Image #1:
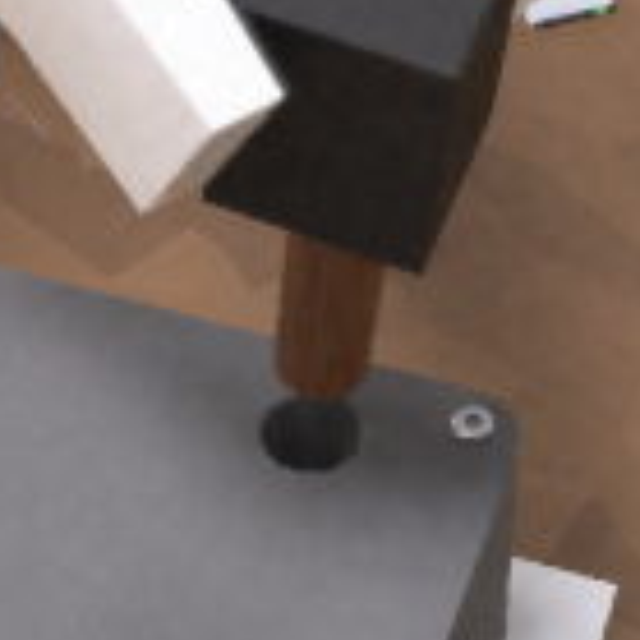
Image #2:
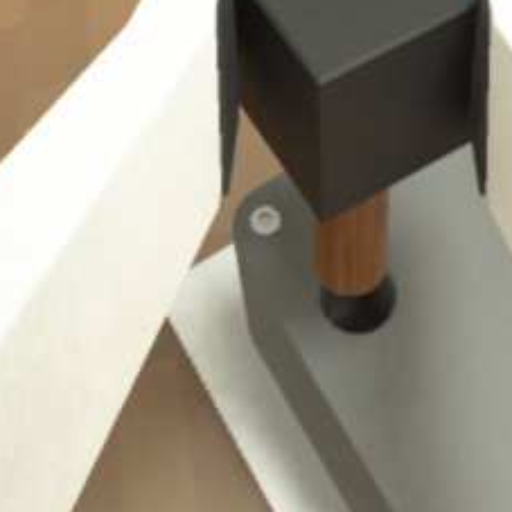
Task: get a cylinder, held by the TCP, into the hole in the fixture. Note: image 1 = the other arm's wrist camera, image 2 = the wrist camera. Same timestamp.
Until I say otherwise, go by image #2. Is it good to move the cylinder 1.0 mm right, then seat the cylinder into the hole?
No. Tilt the cylinder's top 9.3° closer to the camera, pivoting on its tip. Then make that move, and slide it straight in.
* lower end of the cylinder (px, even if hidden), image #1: (320, 365)
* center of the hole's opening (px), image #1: (312, 430)
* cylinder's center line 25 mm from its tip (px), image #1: (342, 216)
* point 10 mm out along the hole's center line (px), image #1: (310, 367)
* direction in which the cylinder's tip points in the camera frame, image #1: [-0.12, 0.68, 0.72]
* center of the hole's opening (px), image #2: (357, 294)
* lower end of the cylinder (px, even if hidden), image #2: (350, 266)
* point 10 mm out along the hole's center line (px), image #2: (357, 268)
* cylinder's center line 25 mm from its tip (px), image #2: (350, 161)
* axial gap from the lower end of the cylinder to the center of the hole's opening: 9.9 mm
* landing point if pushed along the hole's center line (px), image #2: (350, 292)
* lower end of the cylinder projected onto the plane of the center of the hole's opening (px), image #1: (321, 427)

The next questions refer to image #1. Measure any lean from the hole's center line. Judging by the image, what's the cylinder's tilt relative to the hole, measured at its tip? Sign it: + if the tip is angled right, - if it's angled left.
-5.3°

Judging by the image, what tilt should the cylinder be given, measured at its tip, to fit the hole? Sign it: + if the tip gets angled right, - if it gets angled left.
5.3°
